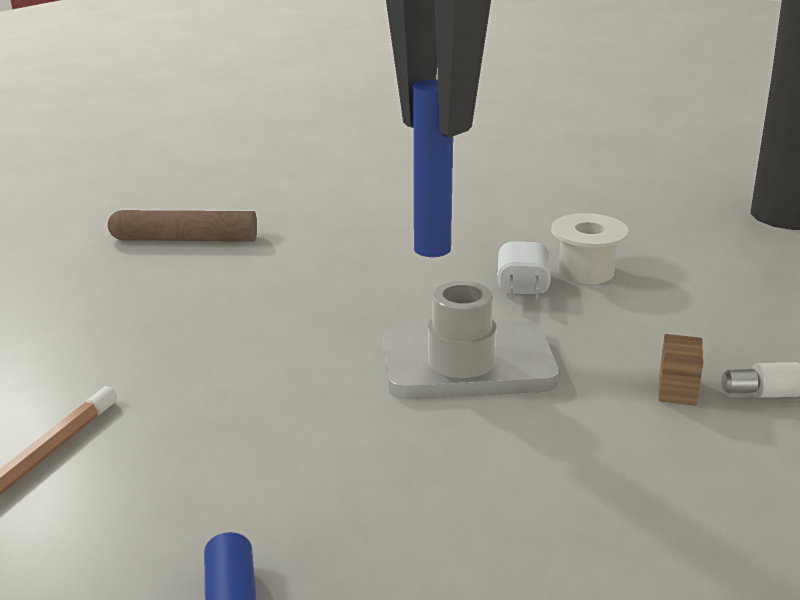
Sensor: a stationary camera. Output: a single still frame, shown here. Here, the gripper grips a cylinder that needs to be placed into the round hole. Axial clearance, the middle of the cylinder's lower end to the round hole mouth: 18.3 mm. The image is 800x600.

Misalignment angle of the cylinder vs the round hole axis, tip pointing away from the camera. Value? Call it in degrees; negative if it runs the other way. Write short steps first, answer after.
If it were straight, the cylinder would be seen about 65° from end-on
It's seen about 64° from end-on
Its back end leans 65 - 64 = 1° nearer to the camera, so its tip points further from the camera
Answer: 1

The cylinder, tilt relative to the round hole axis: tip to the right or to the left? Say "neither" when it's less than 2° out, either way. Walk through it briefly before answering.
Tip at x=432, y=248
50 mm back along its center line: x=433, y=135
If it were straight, that would be at x=432, y=134
The difference has a component of 0.8 px to the right
At about 2.52 px/mm, that's 0.8 / 2.52 = 0.3 mm
Its back end leans asin(0.3 / 50) = 0° that way
Answer: neither

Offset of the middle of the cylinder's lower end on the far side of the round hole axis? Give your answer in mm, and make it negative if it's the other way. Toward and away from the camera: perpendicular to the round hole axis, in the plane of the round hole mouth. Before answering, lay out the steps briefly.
Tip at x=432, y=248, round hole at x=462, y=294
Gap along the axis ≈ 18.3 mm
Pushed straight in, it lands at x=432, y=287
Its miss has a component of 6.1 px further from the camera
Scale that way ≈ 1.08 px/mm
Offset = 6.1 / 1.08 = 5.6 mm
Answer: 5.6
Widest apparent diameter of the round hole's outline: 40 px
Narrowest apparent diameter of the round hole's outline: 19 px
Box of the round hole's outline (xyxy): [442, 284, 483, 303]
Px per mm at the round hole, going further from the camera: 1.1
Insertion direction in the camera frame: [0.01, 0.88, 0.47]
